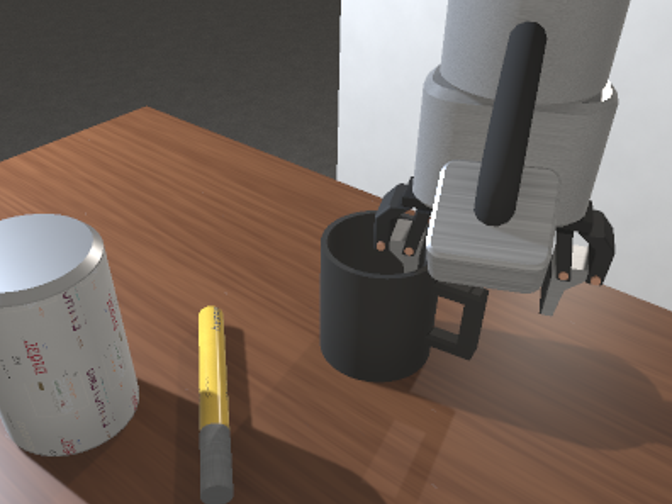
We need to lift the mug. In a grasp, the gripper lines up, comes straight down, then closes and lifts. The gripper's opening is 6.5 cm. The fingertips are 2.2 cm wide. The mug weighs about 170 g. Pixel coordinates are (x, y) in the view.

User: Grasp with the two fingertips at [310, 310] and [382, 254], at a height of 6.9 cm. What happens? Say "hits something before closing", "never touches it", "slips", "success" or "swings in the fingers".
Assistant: success
